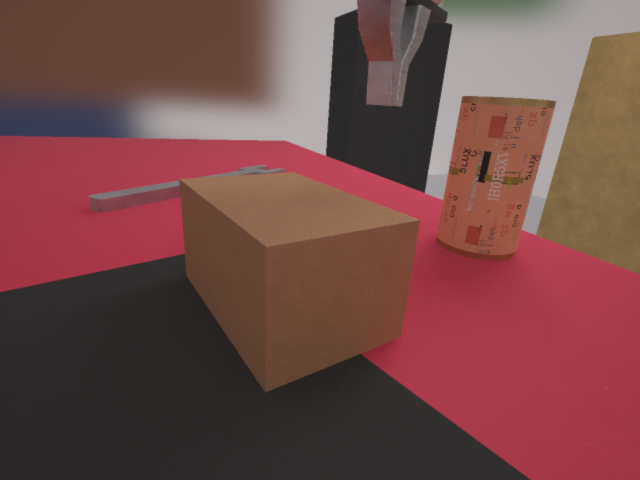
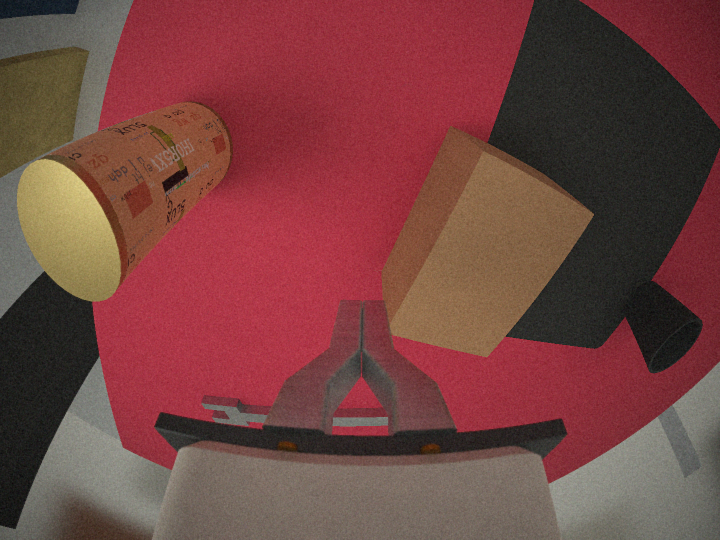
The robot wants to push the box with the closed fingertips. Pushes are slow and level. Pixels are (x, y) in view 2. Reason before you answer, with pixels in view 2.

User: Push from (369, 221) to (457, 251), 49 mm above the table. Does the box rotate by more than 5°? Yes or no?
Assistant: Center of mass: (474, 247)
Looking along the push, its line passes 1 mm left of the center of mass.
That leaves almost no lever to turn it.
Answer: No
